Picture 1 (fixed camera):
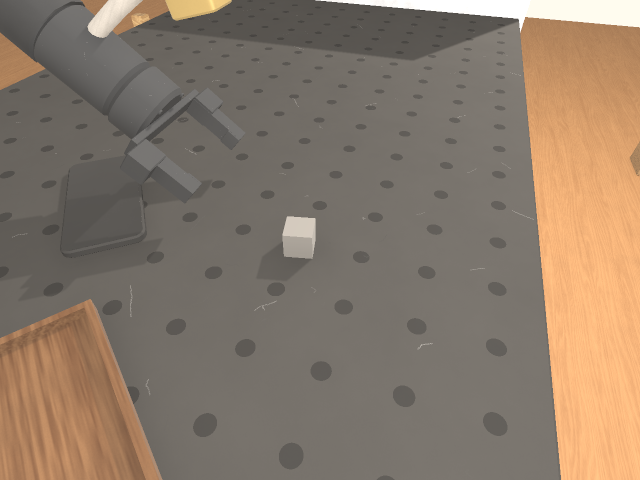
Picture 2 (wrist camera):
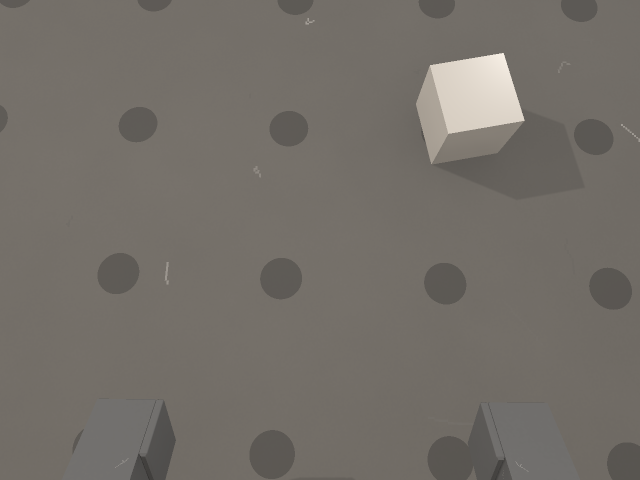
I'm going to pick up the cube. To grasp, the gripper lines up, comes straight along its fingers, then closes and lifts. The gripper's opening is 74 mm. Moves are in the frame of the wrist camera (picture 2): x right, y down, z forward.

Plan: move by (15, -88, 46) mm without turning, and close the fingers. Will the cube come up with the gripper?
No

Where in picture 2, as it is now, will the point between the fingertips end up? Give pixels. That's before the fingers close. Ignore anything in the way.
(365, 109)

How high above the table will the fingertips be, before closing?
11 mm

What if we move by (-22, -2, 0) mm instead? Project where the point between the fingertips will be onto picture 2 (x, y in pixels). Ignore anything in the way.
(230, 411)

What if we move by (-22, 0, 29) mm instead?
(247, 385)
